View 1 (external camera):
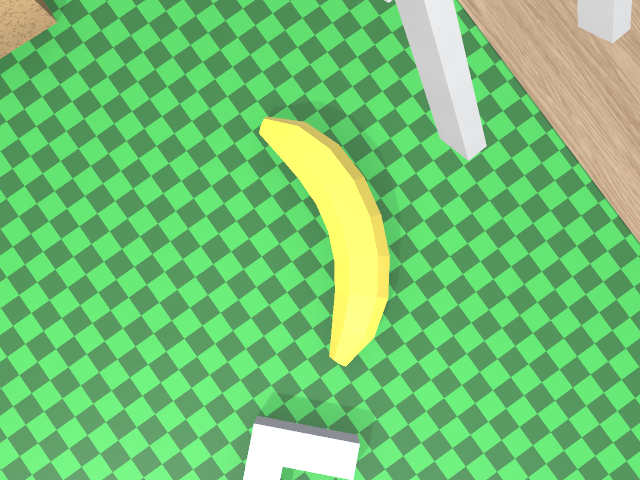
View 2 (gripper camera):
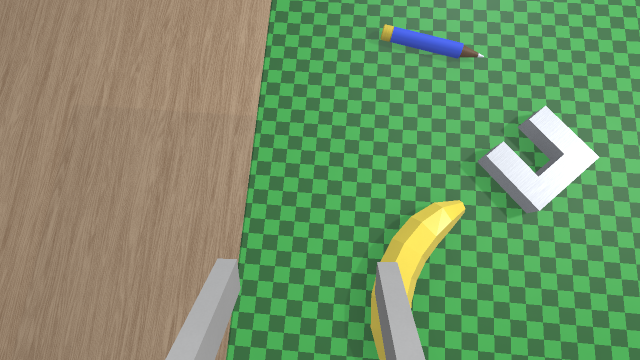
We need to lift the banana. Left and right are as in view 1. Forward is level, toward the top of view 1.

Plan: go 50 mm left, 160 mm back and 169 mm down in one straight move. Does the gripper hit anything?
Yes
